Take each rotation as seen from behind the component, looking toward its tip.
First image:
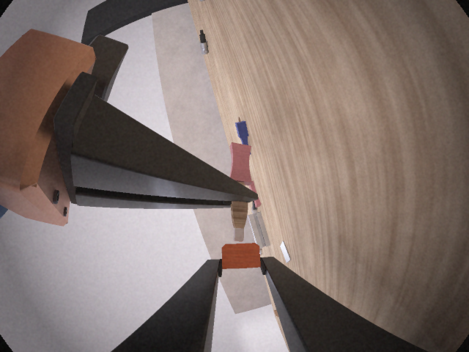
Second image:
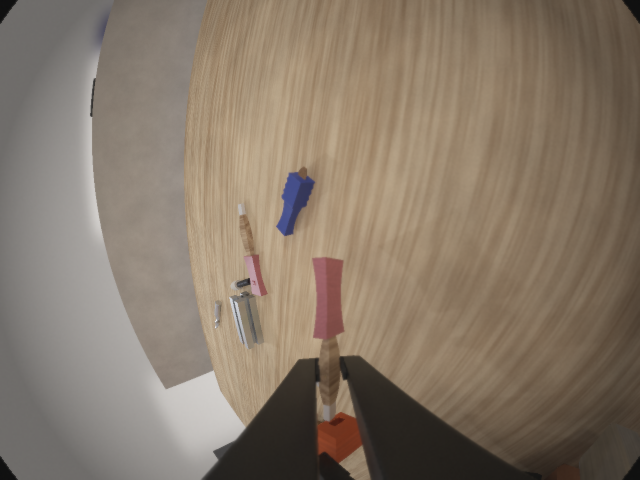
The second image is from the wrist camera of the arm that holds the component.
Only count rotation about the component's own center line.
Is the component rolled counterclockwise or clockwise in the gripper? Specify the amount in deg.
Clockwise, 31.5°
